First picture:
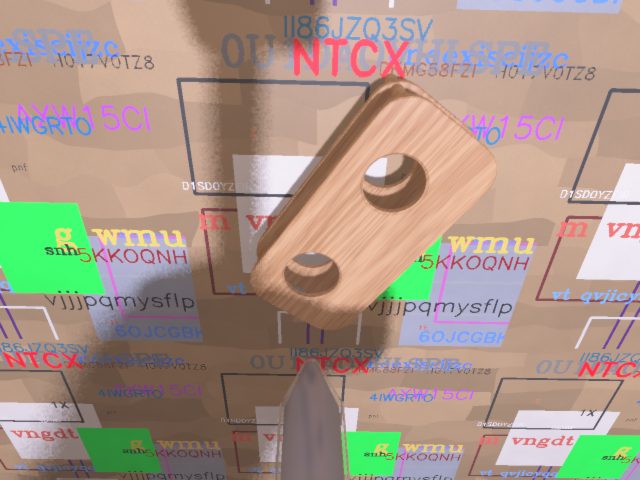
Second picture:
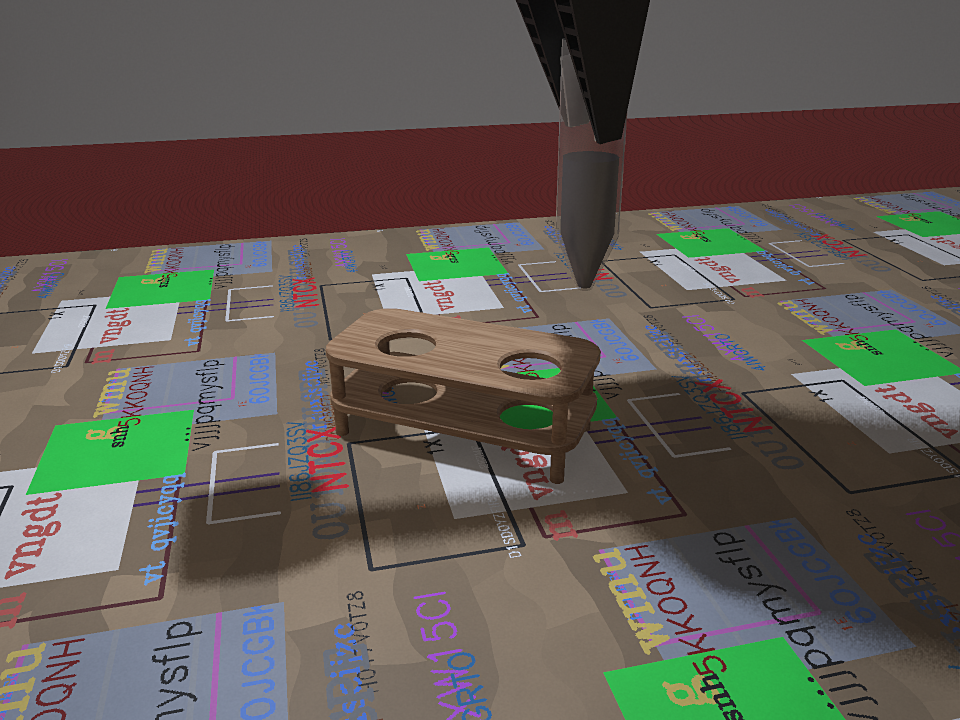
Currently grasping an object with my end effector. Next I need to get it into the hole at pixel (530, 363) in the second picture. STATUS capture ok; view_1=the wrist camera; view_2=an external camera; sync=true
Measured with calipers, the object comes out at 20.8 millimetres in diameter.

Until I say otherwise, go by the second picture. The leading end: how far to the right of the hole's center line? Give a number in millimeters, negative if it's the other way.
17

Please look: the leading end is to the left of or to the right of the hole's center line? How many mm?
17 mm right

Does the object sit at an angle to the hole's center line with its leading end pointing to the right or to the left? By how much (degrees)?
1 degree right

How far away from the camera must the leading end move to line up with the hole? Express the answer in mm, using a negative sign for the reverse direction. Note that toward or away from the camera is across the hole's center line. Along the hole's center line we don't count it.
-7

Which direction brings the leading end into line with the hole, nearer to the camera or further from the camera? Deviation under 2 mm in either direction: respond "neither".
Nearer

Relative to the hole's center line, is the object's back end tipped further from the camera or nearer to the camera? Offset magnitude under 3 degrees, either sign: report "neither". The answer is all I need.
neither

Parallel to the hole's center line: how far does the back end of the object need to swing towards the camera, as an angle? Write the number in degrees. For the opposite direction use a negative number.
1
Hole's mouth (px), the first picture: (311, 277)
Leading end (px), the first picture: (311, 363)
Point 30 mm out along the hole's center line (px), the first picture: (310, 333)
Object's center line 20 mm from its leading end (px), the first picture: (311, 412)
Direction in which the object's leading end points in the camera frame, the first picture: [-0.03, -0.54, 0.84]
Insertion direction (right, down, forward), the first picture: [0.00, -0.54, 0.84]
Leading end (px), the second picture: (584, 288)
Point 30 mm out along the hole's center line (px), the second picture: (533, 283)
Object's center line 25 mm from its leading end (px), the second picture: (587, 216)
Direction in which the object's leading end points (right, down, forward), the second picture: [0.01, 0.90, 0.43]
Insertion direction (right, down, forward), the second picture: [0.00, 0.89, 0.45]
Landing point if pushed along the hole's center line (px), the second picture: (579, 357)
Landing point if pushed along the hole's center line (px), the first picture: (312, 312)

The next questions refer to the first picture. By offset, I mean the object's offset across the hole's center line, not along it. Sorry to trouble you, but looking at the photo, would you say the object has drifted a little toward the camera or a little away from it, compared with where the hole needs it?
away

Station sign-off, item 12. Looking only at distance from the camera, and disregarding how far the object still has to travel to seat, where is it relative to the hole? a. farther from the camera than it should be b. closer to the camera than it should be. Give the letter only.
a
